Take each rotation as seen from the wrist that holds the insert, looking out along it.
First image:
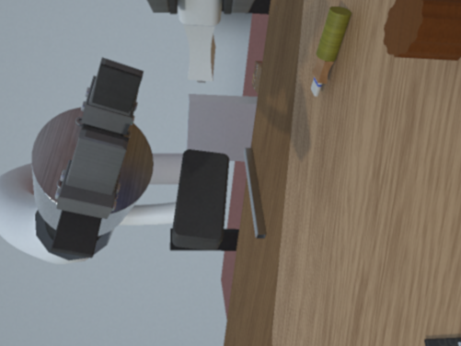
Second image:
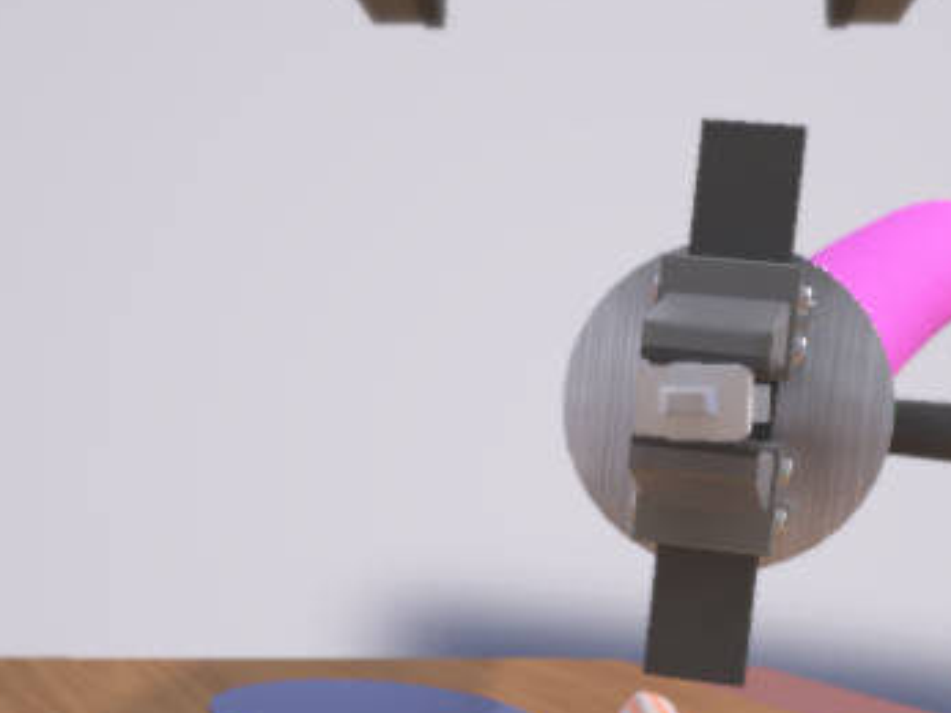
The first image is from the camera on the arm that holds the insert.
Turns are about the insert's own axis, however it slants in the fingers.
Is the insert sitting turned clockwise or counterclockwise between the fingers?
clockwise
